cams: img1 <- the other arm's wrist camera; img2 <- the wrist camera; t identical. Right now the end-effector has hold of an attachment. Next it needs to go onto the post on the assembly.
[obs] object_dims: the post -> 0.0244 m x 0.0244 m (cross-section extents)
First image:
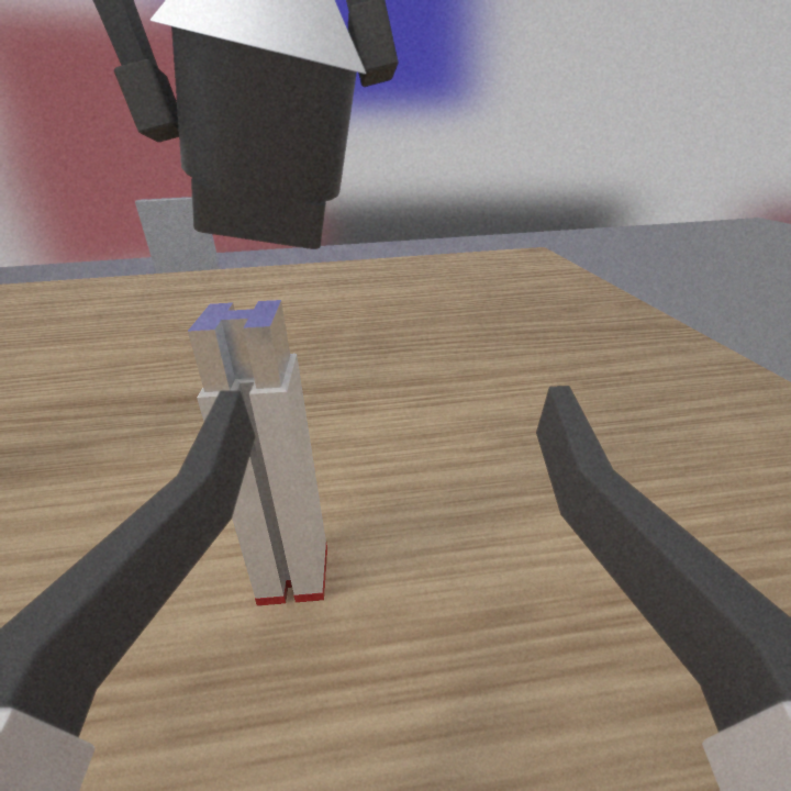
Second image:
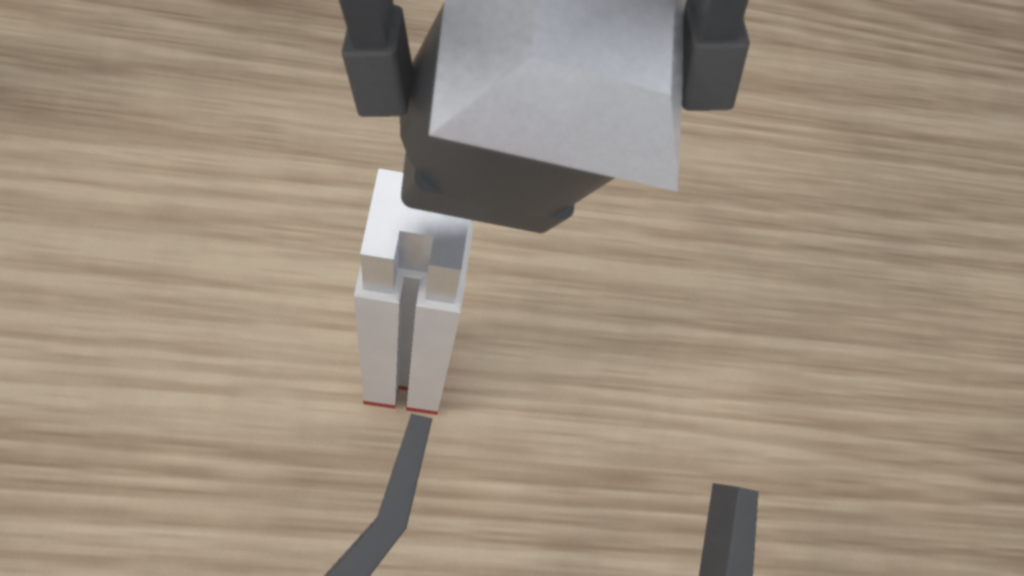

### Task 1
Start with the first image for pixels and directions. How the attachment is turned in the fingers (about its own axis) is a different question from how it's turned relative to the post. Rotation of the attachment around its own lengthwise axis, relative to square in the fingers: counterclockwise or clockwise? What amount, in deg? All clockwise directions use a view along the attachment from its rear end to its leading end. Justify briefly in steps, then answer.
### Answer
Across its leading end, its midline runs from (202,207) to (319,226)
Square in the fingers, that would run from (202,209) to (319,224)
So it's rolled about 5° clockwise
Final answer: Clockwise, 5 degrees
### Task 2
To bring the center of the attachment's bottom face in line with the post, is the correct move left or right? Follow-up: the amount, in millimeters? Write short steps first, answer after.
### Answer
Leading end at (263,217), post at (237,314)
Gap along the axis ≈ 28.3 mm
Pushed straight on, it lands at (278,307)
Its miss has a component of 41.1 px right
Scale that way ≈ 3.16 px/mm
Offset = 41.1 / 3.16 = 13.0 mm
Final answer: Left, 13.0 mm
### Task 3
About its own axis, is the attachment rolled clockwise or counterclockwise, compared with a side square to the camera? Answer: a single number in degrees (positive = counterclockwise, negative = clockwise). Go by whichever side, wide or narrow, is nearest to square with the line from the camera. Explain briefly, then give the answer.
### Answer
Across its leading end, its midline runs from (202,207) to (319,226)
Square to the camera, that would run from (202,209) to (319,225)
So it's rolled about 3° clockwise
Final answer: -3
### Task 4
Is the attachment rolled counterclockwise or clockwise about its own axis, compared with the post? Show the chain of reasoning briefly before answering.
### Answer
Across its leading end, its midline runs from (202,207) to (319,226)
Matched to the post, that would run from (203,206) to (319,228)
So it's rolled about 5° counterclockwise
Final answer: Counterclockwise
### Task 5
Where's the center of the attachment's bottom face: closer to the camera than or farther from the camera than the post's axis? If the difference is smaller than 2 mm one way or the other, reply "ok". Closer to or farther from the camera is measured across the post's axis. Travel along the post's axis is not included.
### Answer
ok
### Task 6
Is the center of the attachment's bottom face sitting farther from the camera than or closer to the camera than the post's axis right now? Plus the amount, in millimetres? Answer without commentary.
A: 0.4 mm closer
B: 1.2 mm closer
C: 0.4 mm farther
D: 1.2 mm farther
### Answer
D
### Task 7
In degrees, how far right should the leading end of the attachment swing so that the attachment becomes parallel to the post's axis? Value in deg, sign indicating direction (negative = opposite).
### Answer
11
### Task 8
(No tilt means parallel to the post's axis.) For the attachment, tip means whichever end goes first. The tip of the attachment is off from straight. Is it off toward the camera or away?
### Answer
away
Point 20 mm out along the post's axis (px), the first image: (224,251)
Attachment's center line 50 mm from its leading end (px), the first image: (271,5)
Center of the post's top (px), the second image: (419,218)
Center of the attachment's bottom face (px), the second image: (483,147)
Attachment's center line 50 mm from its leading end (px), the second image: (585,39)
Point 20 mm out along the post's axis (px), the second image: (422,174)
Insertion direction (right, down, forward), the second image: [-0.15, 0.41, 0.90]
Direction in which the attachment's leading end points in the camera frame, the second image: [-0.36, 0.17, 0.92]
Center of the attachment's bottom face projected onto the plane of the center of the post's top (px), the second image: (470,212)
